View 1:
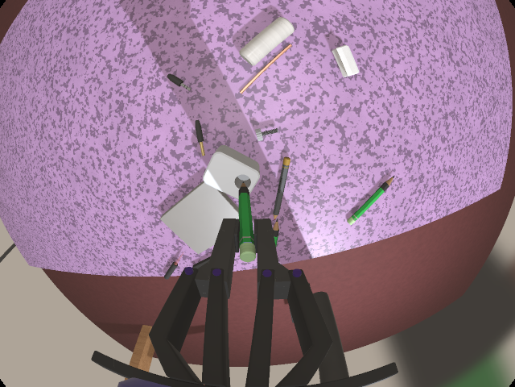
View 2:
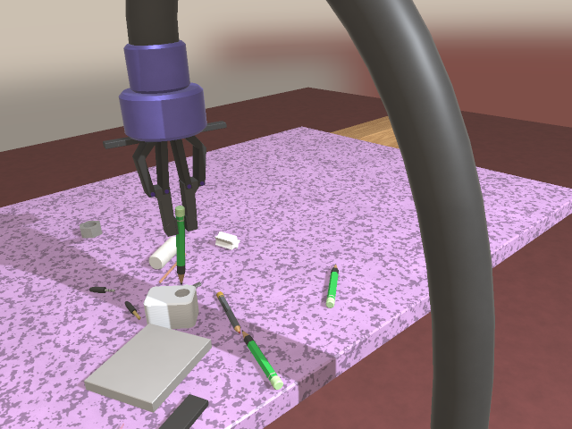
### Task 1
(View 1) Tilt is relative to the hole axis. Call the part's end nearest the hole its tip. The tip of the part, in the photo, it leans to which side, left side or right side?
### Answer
left

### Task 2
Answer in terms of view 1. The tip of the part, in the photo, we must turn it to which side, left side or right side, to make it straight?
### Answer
right

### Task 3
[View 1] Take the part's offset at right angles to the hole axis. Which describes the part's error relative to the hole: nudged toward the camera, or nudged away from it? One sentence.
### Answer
It's nudged toward the camera.

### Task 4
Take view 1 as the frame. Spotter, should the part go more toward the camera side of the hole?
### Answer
No

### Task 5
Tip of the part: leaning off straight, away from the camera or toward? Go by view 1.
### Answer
Toward

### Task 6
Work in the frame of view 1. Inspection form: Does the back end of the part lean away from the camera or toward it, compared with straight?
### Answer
The back end leans 3.7° away from the camera.

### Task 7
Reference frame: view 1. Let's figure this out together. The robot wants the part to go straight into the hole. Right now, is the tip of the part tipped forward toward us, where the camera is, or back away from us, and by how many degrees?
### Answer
Forward toward us, 3.7 degrees.
